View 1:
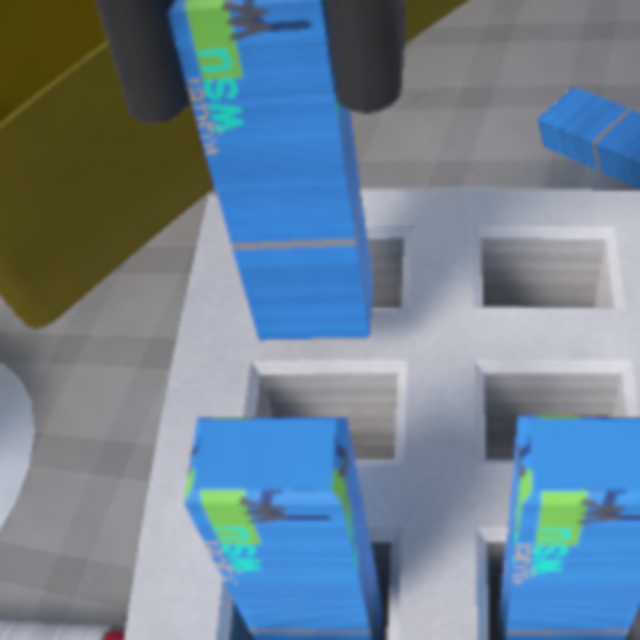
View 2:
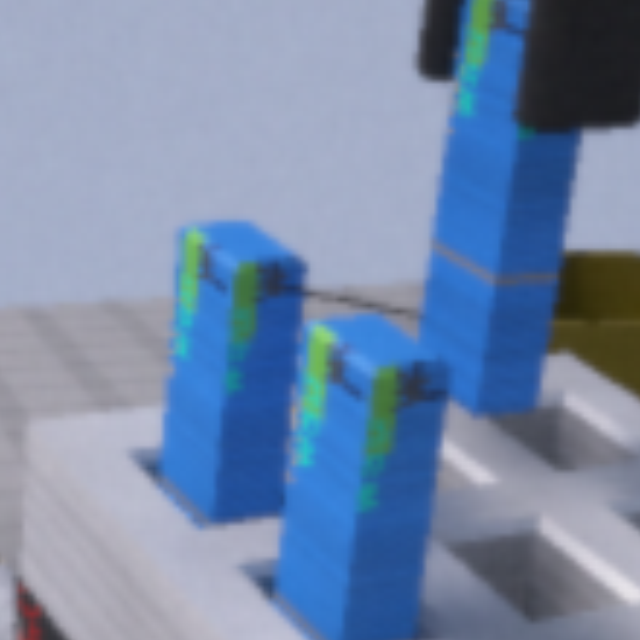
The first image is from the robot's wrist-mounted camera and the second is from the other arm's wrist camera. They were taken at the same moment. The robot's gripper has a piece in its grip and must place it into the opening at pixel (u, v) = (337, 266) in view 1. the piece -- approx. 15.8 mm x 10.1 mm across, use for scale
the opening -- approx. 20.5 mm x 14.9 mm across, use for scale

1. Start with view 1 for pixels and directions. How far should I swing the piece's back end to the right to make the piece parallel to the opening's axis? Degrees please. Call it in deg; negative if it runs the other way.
1
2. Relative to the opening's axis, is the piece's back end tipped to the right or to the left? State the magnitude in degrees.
left, 1 degree
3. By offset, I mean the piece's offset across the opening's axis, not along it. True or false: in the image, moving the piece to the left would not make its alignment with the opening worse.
False
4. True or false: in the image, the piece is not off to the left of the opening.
False
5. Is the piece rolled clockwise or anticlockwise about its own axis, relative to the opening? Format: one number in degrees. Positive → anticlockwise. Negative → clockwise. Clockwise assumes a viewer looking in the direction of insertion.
0
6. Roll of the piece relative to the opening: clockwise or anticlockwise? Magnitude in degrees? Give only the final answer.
0 degrees
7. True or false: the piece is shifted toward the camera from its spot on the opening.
True
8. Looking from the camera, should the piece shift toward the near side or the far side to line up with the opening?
Far side
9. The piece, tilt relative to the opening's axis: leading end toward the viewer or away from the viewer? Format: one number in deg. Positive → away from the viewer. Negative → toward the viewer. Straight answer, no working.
-2
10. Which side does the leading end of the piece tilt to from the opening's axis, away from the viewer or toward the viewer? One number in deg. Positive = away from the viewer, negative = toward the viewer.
-2
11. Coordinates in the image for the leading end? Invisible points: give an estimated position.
[317, 316]
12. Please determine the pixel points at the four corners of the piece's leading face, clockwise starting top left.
[273, 296], [367, 293], [364, 337], [267, 339]
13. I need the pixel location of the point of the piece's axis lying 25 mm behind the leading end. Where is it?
[291, 187]
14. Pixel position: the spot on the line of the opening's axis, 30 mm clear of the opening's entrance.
[317, 121]
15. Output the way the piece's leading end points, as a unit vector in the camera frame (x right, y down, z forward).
[0.03, 0.54, 0.84]
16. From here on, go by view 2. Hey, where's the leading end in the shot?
[473, 395]
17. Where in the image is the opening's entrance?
[563, 429]
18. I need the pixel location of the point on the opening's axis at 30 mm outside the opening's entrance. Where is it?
[596, 231]
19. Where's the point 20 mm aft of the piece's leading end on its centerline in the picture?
[493, 259]
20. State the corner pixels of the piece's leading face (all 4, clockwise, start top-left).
[421, 380], [470, 374], [526, 411], [476, 417]
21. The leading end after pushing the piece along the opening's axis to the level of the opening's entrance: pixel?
[466, 440]
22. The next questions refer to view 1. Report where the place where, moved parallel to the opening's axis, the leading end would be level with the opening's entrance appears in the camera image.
[323, 344]
